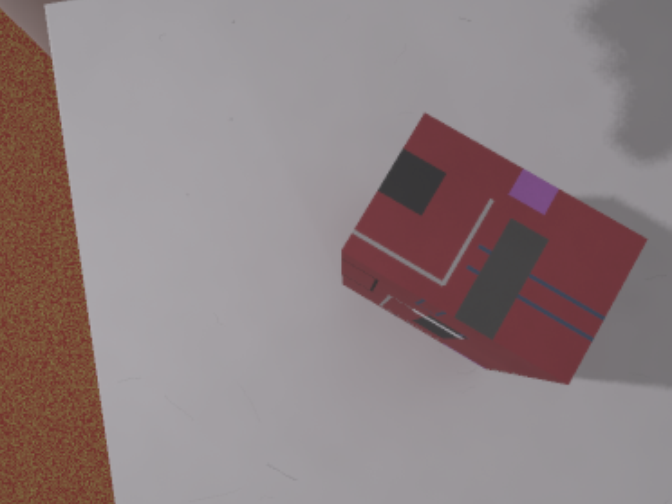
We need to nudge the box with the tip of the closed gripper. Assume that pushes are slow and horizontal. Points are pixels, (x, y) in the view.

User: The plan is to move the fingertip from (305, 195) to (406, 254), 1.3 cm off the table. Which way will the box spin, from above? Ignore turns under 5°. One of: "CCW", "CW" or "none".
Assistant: none
